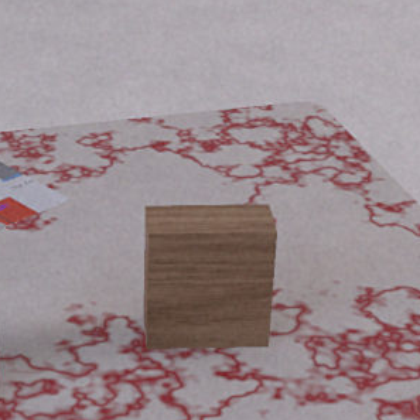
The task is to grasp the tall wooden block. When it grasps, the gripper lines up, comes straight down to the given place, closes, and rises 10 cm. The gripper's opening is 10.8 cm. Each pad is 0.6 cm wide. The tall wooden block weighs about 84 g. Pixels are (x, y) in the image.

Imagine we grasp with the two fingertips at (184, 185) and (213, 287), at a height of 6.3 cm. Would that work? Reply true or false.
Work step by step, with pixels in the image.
Way in: clear.
The fingers overlap it by 0.7 cm from their tips.
Width at the pads: 3.0 cm
Once gripped, the pads press on it head-on.
Weight: about 84 g
Center of mass: (207, 277), 0.7 cm horizontally from the middle of where it's gripped
The pads can hold that.
Answer: true
